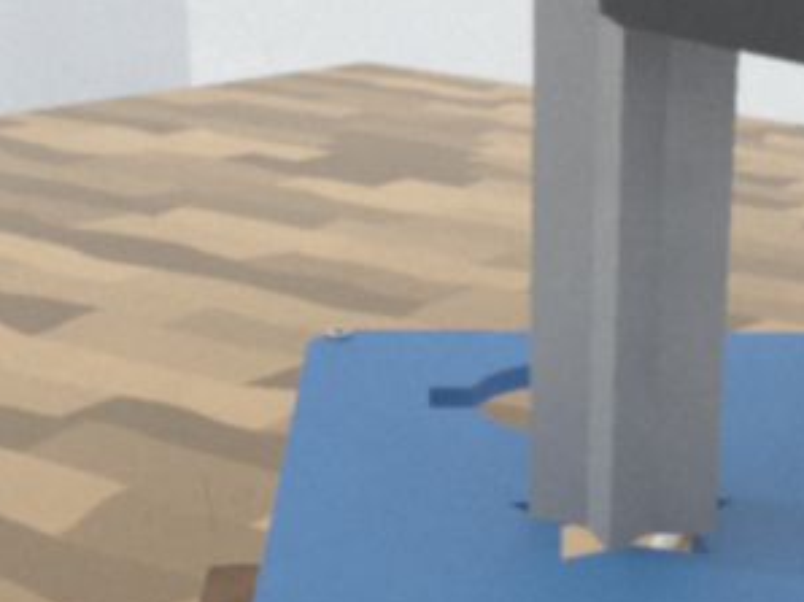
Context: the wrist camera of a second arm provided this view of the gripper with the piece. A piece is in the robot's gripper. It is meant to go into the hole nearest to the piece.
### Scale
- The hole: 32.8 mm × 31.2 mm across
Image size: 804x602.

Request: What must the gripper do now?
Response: Turn the piece 20° clockwise, as seen from its back end. Then guide it straight in.
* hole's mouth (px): [625, 516]
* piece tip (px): [626, 514]
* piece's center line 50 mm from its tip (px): [637, 162]
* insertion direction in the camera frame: [-0.06, 0.94, 0.34]
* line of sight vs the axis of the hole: 67°
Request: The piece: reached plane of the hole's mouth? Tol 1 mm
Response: yes
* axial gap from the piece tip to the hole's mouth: 0.2 mm
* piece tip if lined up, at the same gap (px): [625, 514]
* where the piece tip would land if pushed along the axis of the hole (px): [626, 515]
